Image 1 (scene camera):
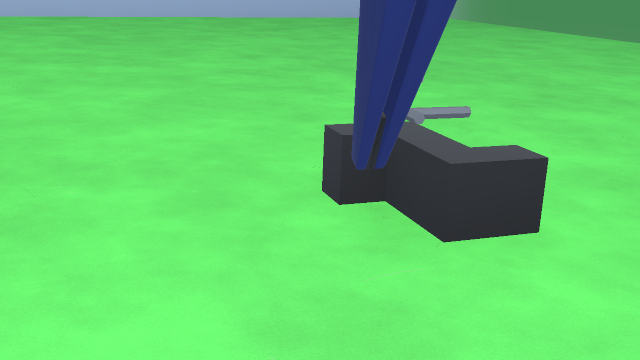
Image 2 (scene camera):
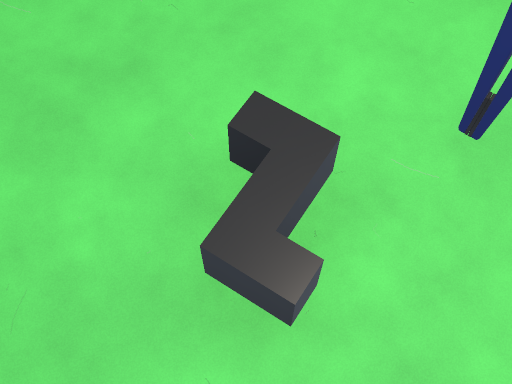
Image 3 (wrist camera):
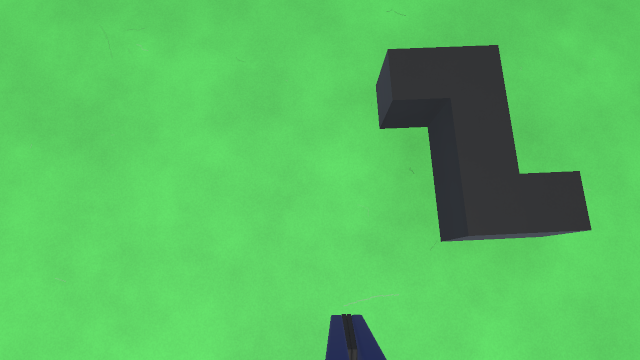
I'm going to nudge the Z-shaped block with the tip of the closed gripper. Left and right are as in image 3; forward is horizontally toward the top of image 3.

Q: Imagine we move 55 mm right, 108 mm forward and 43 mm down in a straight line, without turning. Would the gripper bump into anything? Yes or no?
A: Yes
